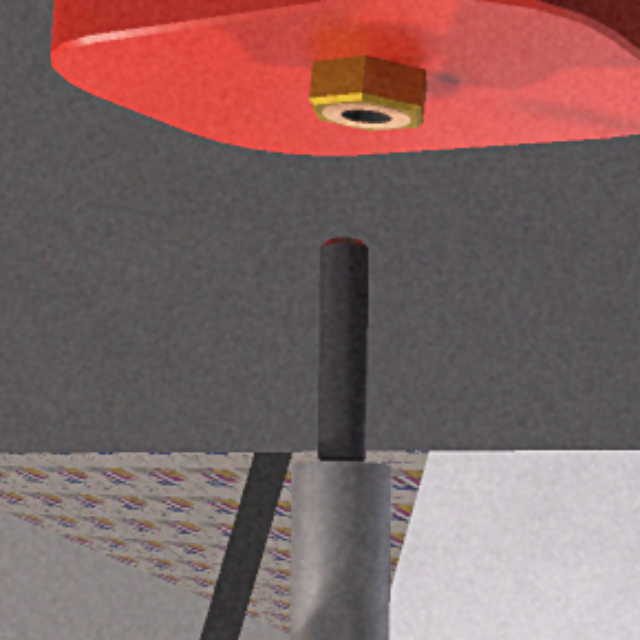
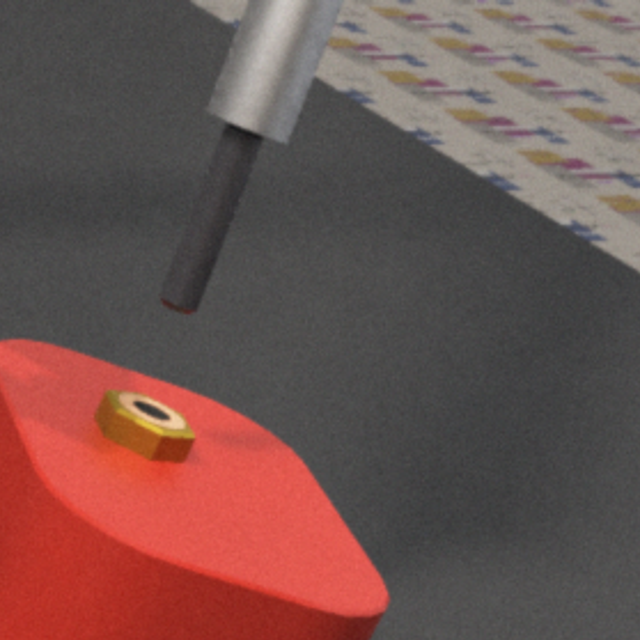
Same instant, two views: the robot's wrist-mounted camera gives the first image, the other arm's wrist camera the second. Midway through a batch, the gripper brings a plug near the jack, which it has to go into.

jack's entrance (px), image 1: (366, 116)
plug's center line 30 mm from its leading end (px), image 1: (339, 613)
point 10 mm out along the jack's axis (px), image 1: (353, 243)
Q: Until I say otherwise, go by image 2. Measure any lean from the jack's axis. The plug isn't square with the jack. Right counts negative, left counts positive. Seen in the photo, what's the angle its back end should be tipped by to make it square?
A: -3°
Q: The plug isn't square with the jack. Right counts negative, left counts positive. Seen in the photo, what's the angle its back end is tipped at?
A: 3°
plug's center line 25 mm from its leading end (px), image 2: (275, 52)
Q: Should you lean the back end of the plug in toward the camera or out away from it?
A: toward
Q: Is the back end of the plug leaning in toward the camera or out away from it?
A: away
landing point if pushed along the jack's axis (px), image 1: (357, 109)
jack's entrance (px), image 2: (151, 411)
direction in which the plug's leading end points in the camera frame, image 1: [0.01, -1.00, -0.07]
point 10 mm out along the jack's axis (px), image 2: (193, 319)
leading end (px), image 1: (344, 241)
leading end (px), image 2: (175, 308)
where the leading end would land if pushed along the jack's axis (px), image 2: (133, 403)
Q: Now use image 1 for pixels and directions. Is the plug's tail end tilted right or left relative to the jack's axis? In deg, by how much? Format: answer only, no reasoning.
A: right, 5 deg
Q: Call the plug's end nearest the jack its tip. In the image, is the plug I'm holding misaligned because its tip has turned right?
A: No
